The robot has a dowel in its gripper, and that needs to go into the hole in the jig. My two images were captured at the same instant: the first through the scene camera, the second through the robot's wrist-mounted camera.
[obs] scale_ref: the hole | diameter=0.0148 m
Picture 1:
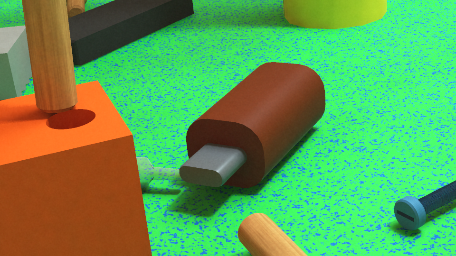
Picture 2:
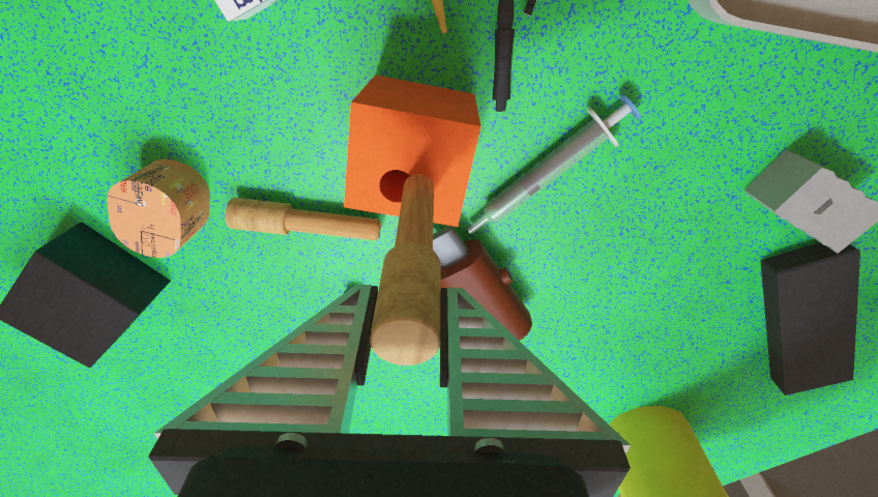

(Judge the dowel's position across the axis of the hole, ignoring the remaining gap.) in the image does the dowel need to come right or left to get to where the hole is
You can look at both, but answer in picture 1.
right

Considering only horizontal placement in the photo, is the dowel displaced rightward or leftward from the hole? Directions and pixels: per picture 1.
It's displaced leftward.

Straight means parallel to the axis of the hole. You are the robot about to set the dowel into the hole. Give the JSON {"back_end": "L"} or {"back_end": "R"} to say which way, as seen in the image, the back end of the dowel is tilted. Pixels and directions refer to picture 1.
{"back_end": "R"}

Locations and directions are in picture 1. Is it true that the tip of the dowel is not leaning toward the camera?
No

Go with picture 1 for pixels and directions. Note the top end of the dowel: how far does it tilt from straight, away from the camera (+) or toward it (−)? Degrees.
3°

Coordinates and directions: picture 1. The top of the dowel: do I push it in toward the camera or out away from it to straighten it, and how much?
In toward the camera, 3 degrees

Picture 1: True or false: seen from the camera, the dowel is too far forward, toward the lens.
False
